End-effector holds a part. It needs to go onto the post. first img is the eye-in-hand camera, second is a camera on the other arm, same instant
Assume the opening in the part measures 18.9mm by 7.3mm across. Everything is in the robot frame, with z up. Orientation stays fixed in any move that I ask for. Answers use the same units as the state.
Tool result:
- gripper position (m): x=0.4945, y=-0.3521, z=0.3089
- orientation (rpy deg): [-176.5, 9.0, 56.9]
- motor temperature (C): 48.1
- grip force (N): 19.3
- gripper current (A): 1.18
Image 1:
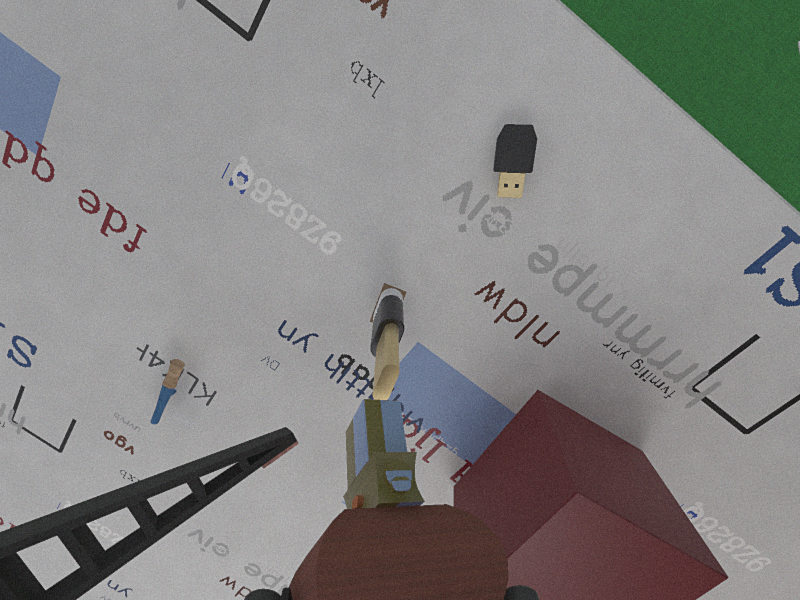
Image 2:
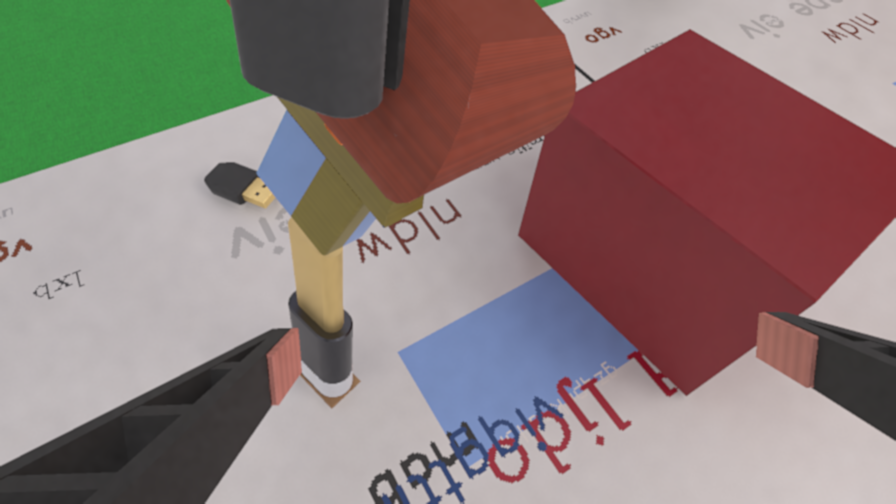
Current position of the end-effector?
x=0.4945, y=-0.3521, z=0.3089
